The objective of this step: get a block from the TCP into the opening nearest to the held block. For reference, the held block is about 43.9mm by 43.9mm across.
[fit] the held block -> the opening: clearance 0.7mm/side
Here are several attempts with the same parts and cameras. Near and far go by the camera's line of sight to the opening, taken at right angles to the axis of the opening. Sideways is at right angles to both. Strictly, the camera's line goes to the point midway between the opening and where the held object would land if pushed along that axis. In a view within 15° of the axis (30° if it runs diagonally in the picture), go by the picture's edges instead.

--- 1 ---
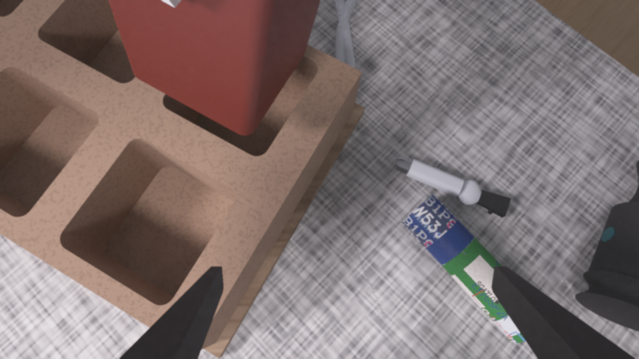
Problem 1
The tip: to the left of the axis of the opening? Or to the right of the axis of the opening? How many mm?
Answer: 3 mm left
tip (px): (224, 60)
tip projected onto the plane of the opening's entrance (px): (233, 84)
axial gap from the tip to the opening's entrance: 17 mm

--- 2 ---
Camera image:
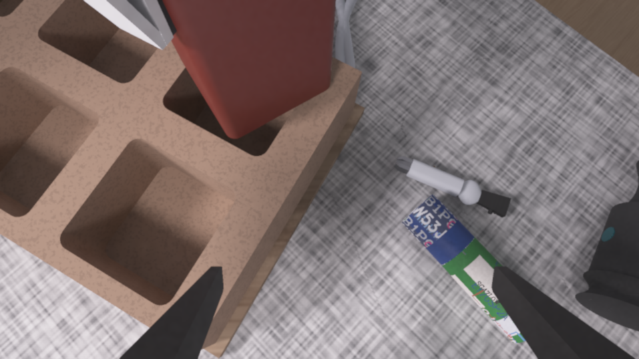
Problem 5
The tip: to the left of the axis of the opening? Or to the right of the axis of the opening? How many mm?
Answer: 6 mm right
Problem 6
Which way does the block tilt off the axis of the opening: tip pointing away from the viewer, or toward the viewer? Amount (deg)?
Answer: 2 degrees toward
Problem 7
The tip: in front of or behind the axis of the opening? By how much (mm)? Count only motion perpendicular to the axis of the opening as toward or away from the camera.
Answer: 3 mm behind
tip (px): (254, 70)
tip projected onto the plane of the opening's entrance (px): (255, 72)
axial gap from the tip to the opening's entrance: 2 mm

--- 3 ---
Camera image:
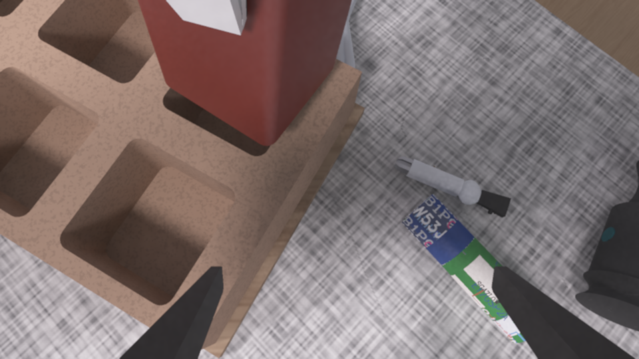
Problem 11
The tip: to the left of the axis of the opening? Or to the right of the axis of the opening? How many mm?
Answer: 5 mm right
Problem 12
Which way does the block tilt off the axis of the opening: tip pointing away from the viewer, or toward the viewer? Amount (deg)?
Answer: 4 degrees toward
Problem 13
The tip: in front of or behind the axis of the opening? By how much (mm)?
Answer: 4 mm in front
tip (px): (253, 71)
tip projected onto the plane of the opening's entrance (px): (257, 90)
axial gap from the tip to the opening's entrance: 14 mm

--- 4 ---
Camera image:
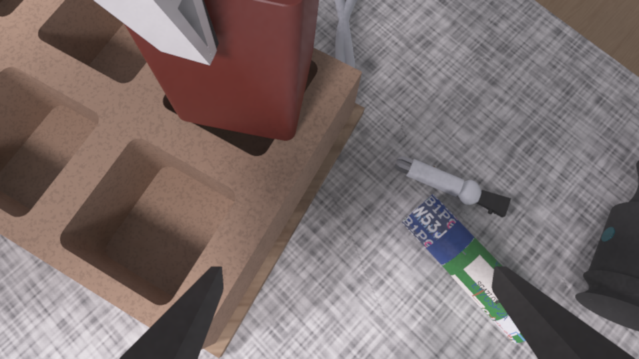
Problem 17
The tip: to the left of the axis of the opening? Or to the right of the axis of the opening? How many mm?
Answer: 3 mm right
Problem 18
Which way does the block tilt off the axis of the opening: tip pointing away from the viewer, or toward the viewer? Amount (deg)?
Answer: 1 degree away
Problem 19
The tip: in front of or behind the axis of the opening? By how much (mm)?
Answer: 1 mm behind
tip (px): (248, 79)
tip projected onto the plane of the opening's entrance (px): (248, 81)
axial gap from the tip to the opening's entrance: 2 mm

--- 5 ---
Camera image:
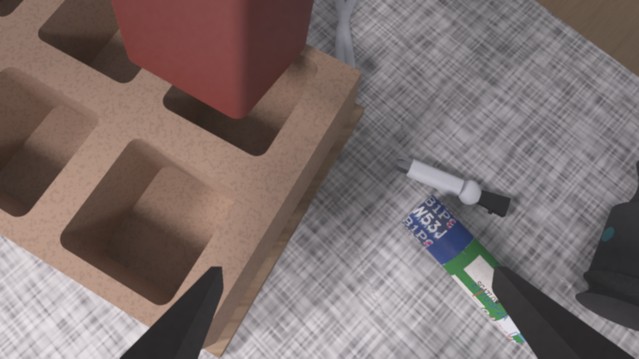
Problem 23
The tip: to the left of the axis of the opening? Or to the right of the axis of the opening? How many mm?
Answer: 3 mm left
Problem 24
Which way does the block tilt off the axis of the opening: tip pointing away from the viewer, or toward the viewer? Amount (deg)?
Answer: 10 degrees toward
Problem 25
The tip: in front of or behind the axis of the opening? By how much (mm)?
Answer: 3 mm behind
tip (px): (222, 50)
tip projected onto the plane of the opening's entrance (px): (232, 79)
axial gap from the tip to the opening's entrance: 19 mm

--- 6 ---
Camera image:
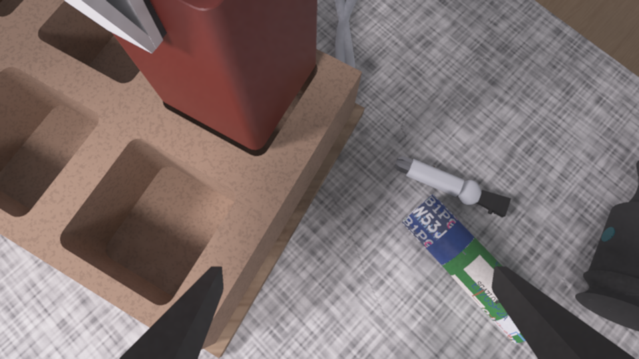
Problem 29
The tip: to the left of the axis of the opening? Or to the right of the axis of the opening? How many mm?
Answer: 0 mm
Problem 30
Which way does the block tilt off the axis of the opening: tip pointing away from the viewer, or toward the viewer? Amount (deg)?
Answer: 0 degrees
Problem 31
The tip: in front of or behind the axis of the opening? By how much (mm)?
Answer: 0 mm
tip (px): (239, 78)
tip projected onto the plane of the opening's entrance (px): (241, 84)
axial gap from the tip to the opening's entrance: 5 mm

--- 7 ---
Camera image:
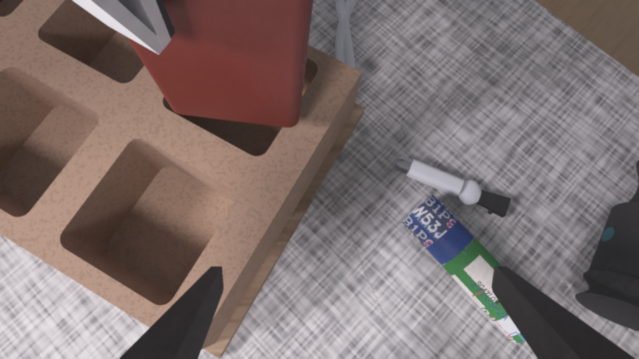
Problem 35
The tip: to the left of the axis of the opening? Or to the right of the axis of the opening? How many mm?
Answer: 3 mm right
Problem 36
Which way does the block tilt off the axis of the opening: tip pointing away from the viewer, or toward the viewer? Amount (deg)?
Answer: 3 degrees away
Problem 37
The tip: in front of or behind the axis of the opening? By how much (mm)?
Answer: 0 mm
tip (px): (243, 63)
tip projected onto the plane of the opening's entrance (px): (248, 81)
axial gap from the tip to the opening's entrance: 12 mm

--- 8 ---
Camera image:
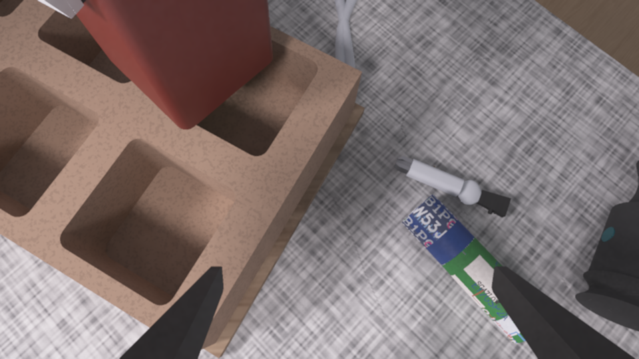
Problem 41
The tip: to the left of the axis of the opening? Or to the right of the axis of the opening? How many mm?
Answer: 13 mm left
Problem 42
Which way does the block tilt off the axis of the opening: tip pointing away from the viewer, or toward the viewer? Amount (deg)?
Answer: 0 degrees
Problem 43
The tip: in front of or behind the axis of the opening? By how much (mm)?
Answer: 13 mm behind
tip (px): (192, 56)
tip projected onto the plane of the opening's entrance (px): (198, 69)
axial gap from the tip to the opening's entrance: 9 mm
